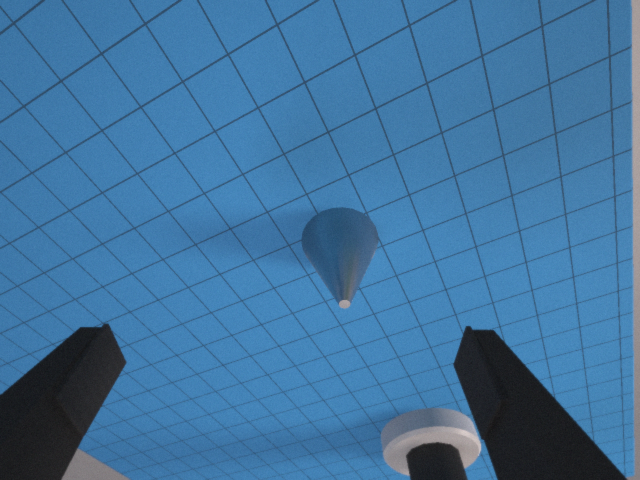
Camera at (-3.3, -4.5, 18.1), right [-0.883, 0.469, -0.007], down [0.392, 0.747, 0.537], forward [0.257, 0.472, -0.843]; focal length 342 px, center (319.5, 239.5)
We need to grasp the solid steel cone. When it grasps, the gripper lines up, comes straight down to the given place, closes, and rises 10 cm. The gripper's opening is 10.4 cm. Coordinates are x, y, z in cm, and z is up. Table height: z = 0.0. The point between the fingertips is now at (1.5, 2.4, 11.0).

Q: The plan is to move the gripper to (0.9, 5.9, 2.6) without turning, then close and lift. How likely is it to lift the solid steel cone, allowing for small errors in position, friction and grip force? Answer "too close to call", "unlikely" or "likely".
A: too close to call

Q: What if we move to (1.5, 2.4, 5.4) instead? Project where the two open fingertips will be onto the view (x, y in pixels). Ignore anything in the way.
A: (182, 243) and (416, 244)

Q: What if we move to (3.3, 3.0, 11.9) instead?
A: (74, 399) and (414, 401)
